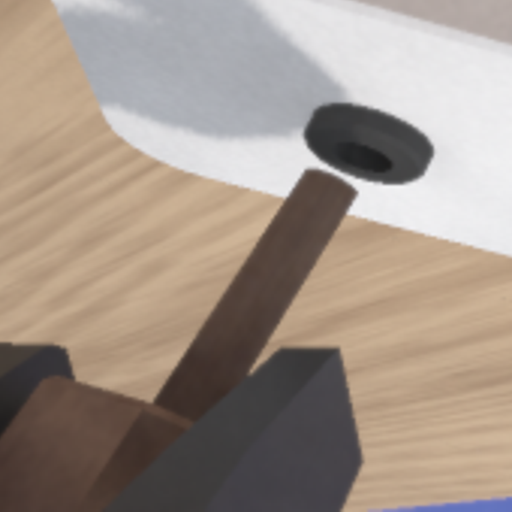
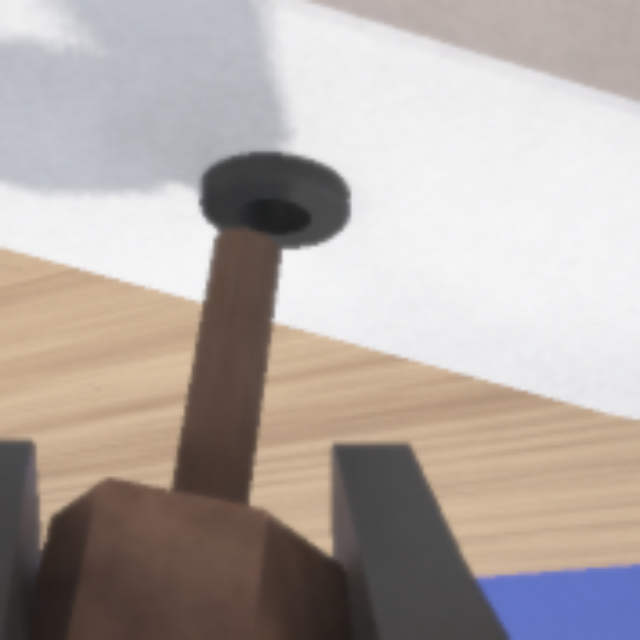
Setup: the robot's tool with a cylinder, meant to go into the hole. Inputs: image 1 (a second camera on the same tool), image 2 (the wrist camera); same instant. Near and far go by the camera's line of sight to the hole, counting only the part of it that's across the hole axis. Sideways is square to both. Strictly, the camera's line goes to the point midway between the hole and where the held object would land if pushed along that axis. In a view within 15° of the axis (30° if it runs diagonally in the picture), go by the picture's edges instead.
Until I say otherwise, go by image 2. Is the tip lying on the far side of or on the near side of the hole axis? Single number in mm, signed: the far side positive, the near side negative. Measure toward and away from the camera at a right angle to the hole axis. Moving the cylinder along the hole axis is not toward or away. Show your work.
Image 2: tip at [248, 246], hole at [274, 216]
Image 1: tip at [331, 182], hole at [362, 157]
Let g be the gap along the axis, d the offset away from image 2's camera, and s the offset to the right in image 2
s ≈ -1.7 mm
In image 2 it looks 2.0 mm out along the axis: 0.88 g + 0.47 d = 2.0
In image 1 it looks -1.3 mm across the axis (right is positive): 0.59 d + 0.81 s = -1.3
Solving: g = 2.2 mm, d = 0.1 mm
So: 0.1
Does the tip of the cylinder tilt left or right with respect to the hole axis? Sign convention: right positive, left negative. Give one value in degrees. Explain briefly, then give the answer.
Tip at [248, 246]
20 mm back along its center line: [196, 582]
If it were straight, that would be at [241, 591]
The difference has a component of 45.8 px left
At about 18.46 px/mm, that's 45.8 / 18.46 = 2.5 mm
Its back end leans asin(2.5 / 20) = 7° that way, so its tip points right
So: 7
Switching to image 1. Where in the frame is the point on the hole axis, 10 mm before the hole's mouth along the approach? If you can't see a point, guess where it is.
[299, 285]
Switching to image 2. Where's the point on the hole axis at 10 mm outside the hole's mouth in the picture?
[273, 369]
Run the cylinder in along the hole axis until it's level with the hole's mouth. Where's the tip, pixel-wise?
[248, 216]
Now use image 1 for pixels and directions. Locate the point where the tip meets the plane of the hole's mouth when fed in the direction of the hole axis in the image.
[344, 156]
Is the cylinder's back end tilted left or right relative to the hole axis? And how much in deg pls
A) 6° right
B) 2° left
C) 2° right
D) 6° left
D
